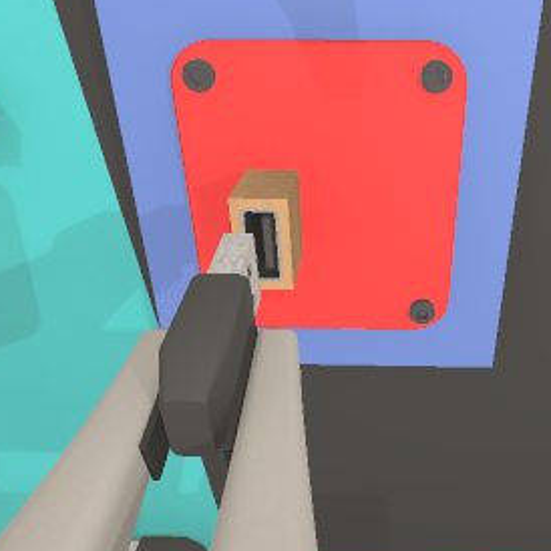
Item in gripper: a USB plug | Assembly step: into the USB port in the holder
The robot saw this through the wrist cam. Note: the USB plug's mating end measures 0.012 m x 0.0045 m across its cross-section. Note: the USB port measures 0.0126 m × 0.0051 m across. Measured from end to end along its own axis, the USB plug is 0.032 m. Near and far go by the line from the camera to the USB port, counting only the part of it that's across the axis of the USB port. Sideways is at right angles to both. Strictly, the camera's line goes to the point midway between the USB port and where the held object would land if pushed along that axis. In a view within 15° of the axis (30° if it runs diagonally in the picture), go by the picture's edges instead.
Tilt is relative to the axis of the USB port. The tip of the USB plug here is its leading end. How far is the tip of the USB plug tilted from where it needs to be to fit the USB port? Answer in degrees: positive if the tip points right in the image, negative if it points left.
-3°

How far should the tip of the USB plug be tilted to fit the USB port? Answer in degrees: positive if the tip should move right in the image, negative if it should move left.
+3°

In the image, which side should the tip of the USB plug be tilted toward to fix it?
Right

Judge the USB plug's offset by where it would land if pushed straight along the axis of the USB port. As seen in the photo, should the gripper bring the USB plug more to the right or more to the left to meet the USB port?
It should bring it more to the right.

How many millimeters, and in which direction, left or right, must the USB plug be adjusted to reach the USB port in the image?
1.5 mm, right

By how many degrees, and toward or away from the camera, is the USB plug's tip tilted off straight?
4 degrees, toward the camera.

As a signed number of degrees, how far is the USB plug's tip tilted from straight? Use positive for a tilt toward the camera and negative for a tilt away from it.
+4°

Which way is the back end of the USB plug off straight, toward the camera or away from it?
Away from the camera, by 4°.
